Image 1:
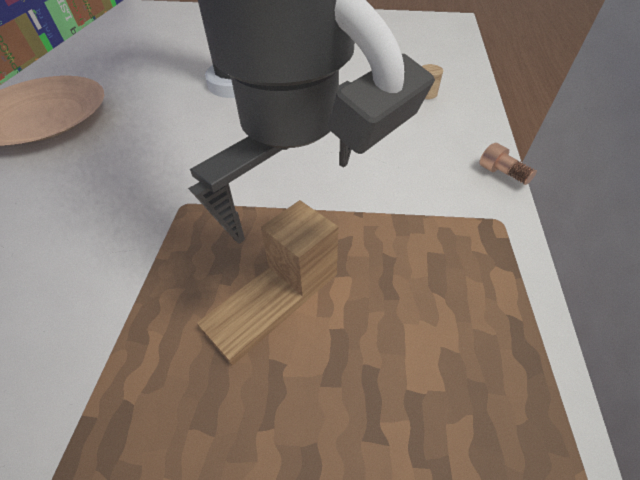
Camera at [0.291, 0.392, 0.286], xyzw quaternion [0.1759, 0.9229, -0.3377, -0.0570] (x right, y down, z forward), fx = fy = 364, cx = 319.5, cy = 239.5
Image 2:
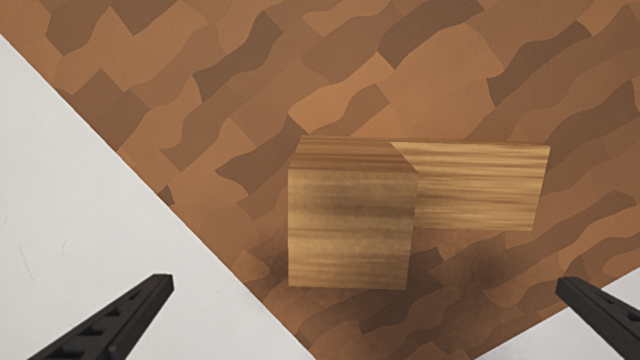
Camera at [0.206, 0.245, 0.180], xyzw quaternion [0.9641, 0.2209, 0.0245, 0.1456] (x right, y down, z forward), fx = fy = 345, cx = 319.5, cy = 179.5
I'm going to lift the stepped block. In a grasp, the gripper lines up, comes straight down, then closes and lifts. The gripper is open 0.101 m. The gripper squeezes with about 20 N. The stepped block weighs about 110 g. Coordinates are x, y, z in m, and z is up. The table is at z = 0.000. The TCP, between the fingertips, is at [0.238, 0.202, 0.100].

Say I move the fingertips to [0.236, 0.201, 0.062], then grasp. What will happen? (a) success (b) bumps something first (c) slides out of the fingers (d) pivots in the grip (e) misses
a

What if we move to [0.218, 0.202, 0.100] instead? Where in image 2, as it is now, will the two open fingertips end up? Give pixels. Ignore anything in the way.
[103, 252] and [492, 255]

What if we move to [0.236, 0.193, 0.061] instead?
[205, 239] and [472, 241]

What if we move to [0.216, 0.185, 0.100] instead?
[79, 298] and [450, 302]

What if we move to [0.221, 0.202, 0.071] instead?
[162, 214] and [460, 216]

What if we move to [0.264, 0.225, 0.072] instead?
[303, 210] and [608, 212]

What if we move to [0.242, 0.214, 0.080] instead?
[225, 219] and [548, 221]
